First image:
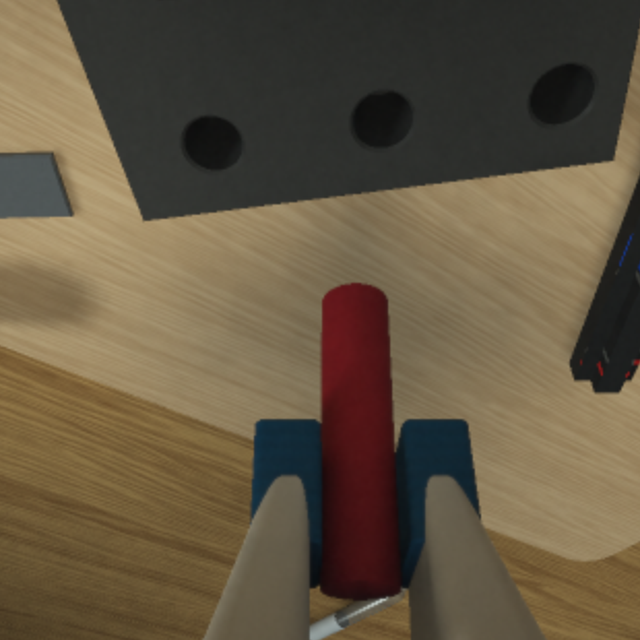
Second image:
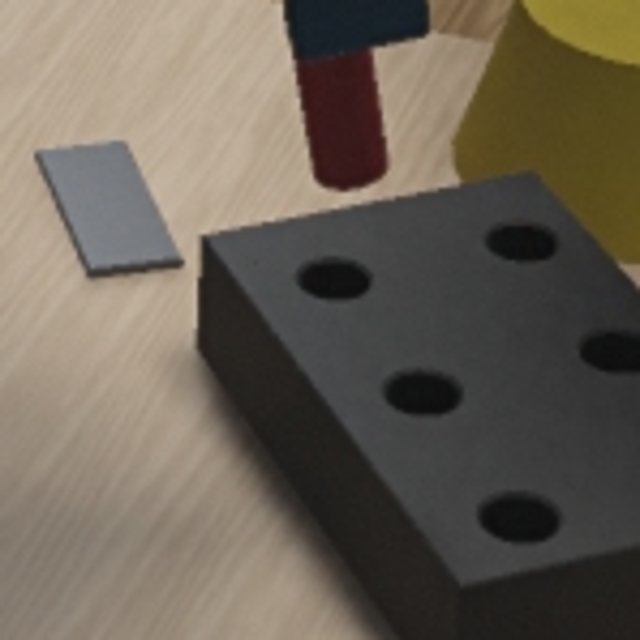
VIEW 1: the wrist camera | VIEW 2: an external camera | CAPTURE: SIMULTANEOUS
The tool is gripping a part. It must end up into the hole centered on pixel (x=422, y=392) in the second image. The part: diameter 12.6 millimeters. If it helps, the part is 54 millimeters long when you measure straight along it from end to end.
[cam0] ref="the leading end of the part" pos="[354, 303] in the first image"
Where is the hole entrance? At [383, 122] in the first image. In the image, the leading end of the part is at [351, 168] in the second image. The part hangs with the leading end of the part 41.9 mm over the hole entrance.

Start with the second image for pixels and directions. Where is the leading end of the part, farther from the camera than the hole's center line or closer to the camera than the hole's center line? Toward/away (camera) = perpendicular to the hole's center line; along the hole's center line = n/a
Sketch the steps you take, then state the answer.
The second image: tip at [351, 168], hole at [422, 392]
The first image: tip at [354, 303], hole at [383, 122]
Let g be the gap along the axis, d the offset away from the second image's camera, and s the offset to the right in the second image
s ≈ -14.9 mm
In the second image it looks 35.3 mm out along the axis: 0.82 g + 0.58 d + 0.01 s = 35.3
In the first image it looks -9.2 mm across the axis (right is positive): -0.87 d + 0.49 s = -9.2
Solving: g = 41.7 mm, d = 2.2 mm
=> Farther
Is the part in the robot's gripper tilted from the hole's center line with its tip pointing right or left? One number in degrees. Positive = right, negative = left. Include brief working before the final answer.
Tip at [351, 168]
20 mm back along its center line: [334, 65]
If it were straight, that would be at [359, 61]
The difference has a component of 24.3 px left
At about 6.32 px/mm, that's 24.3 / 6.32 = 3.8 mm
Its back end leans asin(3.8 / 20) = 11° that way, so its tip points right
=> 11
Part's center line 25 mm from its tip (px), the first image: [357, 421]
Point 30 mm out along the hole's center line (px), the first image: [392, 205]
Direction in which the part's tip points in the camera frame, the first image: [0.01, -0.89, 0.46]
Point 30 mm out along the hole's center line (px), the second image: [436, 244]
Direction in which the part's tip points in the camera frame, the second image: [0.20, 0.74, 0.64]
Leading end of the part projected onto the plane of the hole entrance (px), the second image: [335, 377]
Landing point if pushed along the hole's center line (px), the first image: [348, 178]
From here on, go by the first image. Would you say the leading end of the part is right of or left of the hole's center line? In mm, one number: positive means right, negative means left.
-8.6
